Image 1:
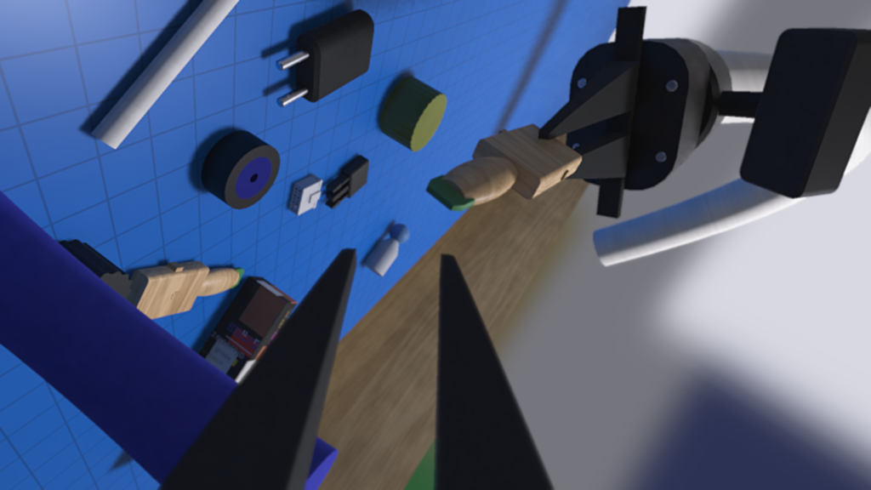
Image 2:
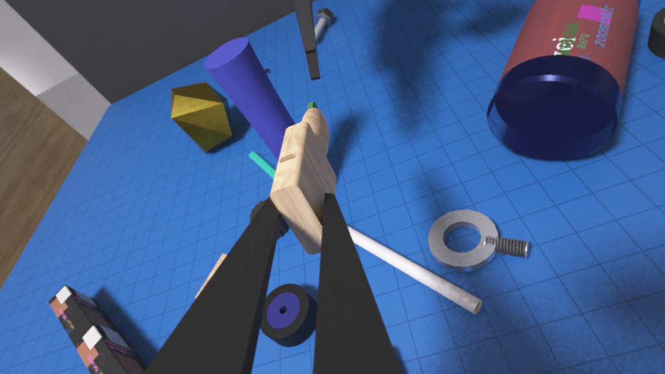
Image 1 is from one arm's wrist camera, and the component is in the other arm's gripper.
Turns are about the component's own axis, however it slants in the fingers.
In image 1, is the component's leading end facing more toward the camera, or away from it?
toward

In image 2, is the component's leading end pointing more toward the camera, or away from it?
away

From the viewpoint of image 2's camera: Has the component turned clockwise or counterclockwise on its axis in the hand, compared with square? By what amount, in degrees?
counterclockwise, 27°
